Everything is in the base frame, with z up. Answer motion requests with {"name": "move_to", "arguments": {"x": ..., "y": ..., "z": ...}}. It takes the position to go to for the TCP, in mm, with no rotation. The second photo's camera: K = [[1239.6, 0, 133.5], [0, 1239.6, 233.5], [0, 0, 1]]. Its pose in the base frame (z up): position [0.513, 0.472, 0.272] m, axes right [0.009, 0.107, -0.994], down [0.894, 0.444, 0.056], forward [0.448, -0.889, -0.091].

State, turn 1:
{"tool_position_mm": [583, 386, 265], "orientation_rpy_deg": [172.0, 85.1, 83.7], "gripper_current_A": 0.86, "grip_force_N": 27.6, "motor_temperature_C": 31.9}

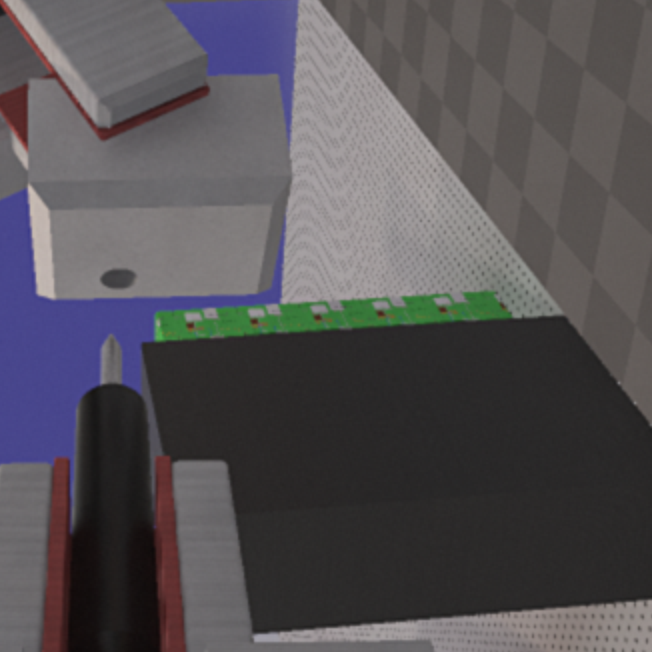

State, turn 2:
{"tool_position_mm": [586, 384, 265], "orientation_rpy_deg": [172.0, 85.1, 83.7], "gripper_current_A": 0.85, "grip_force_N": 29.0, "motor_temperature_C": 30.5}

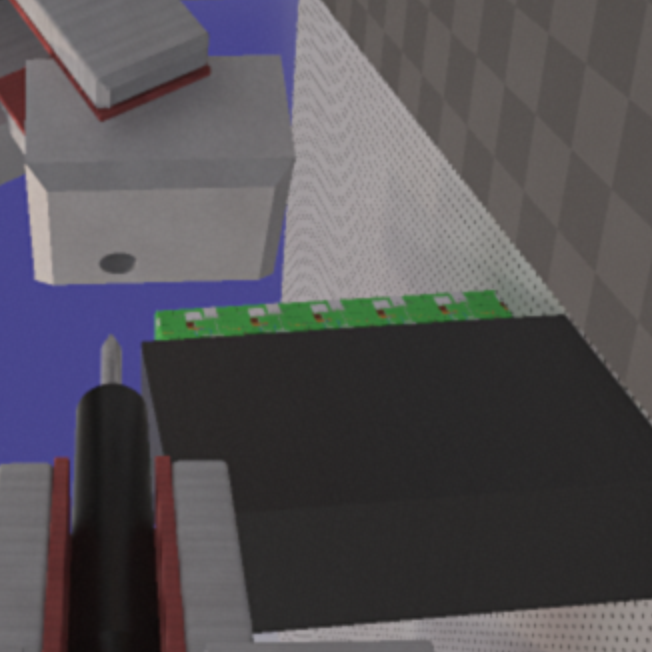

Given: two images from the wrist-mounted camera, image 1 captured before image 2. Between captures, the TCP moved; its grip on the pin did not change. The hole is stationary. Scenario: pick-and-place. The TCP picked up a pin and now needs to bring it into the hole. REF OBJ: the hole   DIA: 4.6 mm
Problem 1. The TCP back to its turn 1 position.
{"name": "move_to", "arguments": {"x": 583, "y": 386, "z": 265}}
